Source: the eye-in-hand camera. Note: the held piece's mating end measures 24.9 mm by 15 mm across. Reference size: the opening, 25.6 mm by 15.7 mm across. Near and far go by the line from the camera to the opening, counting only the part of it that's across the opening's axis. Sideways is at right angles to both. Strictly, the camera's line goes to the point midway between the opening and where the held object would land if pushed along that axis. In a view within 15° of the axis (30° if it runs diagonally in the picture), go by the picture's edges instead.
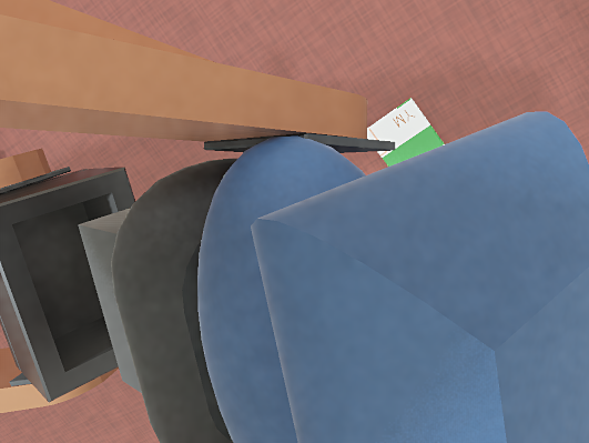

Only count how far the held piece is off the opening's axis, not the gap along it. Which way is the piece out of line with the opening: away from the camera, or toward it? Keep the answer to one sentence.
It is out of line away from the camera.
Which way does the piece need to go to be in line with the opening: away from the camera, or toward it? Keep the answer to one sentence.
It needs to go toward the camera.
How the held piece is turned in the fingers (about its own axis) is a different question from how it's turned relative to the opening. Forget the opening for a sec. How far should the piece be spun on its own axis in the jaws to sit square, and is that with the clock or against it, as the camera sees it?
16 degrees with the clock
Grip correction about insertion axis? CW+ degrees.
+16°
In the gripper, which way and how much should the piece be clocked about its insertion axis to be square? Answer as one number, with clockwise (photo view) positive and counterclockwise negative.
16°
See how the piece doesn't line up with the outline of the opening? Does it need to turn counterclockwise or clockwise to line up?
counterclockwise
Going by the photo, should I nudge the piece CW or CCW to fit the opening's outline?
Nudge it 2° CCW.
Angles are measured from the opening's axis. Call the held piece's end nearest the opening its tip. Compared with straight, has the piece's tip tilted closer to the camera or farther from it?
Closer to the camera.
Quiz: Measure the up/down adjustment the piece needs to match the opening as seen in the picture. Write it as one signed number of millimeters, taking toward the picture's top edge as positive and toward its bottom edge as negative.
-2.5 mm
